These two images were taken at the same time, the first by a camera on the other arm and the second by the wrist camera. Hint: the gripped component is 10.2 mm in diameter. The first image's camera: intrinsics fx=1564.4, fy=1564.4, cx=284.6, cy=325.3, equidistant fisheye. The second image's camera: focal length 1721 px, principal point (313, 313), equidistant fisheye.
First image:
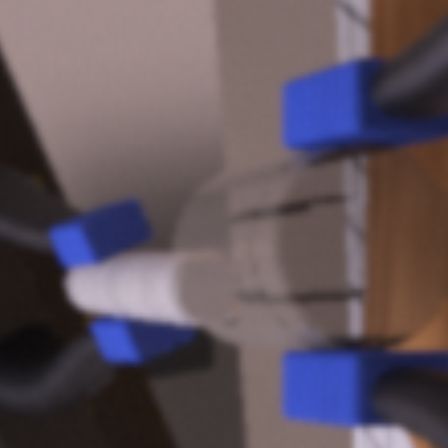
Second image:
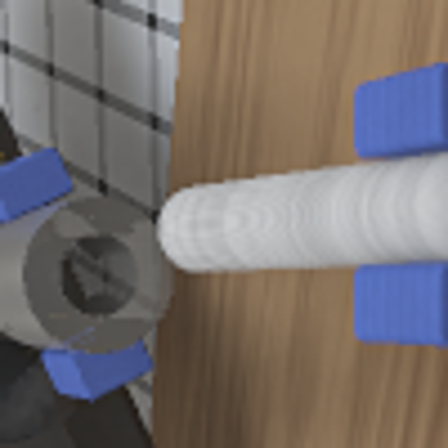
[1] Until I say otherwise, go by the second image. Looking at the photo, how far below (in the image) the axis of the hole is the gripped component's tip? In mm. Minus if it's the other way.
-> -4.9
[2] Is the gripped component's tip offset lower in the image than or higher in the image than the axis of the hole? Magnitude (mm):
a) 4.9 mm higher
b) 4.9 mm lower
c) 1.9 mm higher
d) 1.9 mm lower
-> a
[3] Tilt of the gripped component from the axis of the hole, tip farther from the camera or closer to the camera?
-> closer
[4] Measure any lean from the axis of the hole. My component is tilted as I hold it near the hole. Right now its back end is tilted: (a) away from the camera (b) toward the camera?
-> a
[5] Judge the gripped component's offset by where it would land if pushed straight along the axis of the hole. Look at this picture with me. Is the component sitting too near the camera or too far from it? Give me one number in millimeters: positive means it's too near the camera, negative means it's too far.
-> -4.1 mm
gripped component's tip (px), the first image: (209, 289)
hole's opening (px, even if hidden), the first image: (257, 256)
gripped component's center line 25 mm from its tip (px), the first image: (160, 286)
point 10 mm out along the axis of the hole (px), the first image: (224, 259)
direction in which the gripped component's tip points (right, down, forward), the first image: [0.34, 0.04, -0.94]
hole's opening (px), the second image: (99, 275)
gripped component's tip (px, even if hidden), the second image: (195, 229)
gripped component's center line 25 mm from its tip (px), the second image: (293, 221)
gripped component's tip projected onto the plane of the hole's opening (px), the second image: (125, 237)
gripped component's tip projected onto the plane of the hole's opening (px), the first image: (300, 283)
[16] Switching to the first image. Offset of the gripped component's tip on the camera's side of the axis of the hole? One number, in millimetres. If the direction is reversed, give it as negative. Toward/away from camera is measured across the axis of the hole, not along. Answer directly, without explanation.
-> -5.2
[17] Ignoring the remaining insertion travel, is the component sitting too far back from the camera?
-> Yes.
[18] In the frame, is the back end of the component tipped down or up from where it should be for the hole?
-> up
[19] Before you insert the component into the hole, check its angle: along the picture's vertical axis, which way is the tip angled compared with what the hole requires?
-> Down
